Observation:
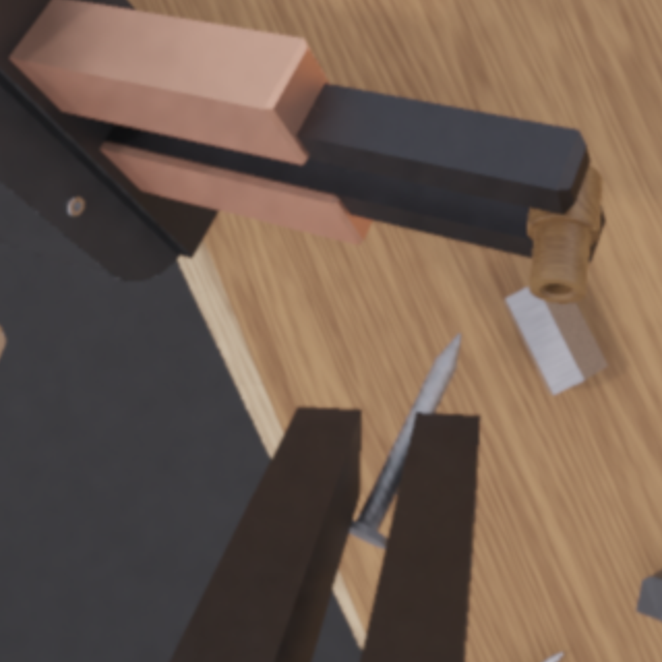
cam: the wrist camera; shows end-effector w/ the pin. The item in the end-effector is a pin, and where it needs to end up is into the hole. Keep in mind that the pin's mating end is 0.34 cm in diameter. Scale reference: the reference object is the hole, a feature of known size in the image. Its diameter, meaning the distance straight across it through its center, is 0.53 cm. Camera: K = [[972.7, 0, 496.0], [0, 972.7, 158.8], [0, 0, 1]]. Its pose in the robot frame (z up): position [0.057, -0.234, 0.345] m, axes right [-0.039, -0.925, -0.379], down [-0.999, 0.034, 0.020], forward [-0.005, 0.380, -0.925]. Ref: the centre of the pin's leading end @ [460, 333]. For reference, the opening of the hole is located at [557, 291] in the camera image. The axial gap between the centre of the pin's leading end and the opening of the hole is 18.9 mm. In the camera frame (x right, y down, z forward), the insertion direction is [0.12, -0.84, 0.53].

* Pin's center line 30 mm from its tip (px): [366, 526]
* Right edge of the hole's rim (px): [572, 293]
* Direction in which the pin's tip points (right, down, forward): [0.40, -0.78, 0.48]
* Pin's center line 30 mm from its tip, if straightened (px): [429, 544]
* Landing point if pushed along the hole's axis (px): [476, 222]
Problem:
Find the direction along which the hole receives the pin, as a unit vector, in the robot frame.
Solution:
[0.83, 0.06, -0.55]
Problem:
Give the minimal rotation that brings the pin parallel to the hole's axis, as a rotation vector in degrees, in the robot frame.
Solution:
[9, -5, 13]
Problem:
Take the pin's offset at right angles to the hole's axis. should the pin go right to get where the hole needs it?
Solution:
yes
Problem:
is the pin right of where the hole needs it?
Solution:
no
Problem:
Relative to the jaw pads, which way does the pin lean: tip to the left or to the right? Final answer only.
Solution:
Right
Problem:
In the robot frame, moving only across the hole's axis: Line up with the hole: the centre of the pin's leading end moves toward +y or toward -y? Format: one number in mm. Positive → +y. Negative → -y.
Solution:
-5.5
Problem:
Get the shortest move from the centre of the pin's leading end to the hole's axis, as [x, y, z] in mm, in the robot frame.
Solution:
[-14.1, -5.5, -22.0]
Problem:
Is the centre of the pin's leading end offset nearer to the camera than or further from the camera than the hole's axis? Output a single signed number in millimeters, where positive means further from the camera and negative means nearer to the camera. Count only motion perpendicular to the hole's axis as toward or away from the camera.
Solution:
-22.2
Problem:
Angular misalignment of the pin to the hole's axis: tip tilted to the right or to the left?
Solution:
Right
